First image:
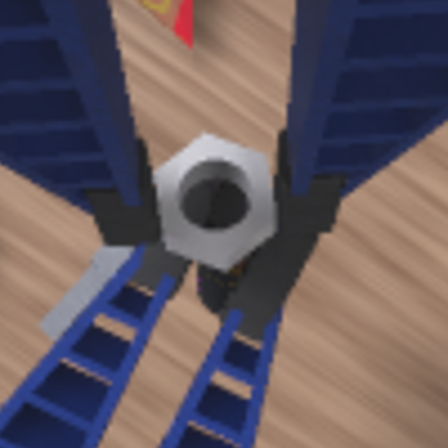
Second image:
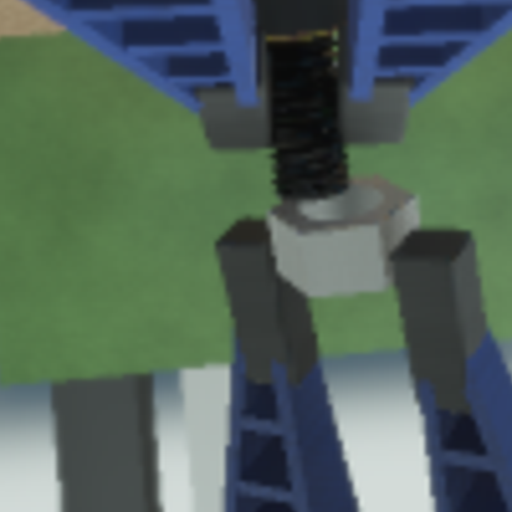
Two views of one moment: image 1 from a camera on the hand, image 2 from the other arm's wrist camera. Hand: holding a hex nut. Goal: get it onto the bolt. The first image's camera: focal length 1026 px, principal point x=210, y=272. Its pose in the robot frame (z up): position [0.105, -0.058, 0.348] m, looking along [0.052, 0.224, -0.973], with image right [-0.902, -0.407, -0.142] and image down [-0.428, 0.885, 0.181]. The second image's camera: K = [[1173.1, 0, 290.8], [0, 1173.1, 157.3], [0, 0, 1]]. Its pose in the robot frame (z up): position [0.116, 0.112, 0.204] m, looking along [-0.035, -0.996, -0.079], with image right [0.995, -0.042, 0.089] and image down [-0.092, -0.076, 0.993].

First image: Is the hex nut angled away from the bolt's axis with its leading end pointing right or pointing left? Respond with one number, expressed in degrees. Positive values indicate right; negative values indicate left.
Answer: 1
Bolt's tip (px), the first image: x=243, y=206
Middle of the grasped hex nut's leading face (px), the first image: x=215, y=211
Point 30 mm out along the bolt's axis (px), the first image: x=253, y=157
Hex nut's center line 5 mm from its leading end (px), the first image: x=215, y=201
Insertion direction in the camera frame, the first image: [-0.01, 0.13, 0.99]
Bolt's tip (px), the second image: x=312, y=190
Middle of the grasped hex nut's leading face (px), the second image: x=341, y=202
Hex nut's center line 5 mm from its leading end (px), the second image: x=346, y=238
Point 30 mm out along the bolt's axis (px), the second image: x=333, y=407
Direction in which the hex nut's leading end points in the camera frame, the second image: [-0.15, -0.93, -0.34]
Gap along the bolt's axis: 1.0 mm
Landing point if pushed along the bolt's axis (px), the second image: x=340, y=194
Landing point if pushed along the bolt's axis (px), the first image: x=215, y=213
